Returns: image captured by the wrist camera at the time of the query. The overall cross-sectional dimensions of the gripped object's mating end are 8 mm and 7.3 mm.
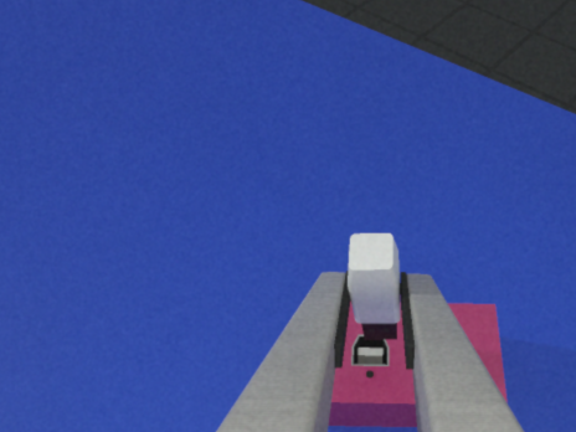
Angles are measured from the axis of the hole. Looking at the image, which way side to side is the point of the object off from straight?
Right
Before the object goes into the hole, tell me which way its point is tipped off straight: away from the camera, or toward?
Away
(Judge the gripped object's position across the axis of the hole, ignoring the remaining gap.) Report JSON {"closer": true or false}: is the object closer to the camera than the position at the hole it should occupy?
{"closer": false}
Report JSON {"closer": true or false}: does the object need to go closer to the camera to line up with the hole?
{"closer": true}
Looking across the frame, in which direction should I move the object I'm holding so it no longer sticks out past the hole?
To the left.
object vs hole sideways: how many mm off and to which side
2.5 mm, right
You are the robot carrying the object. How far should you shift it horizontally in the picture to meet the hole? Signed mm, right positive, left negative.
-2.5 mm
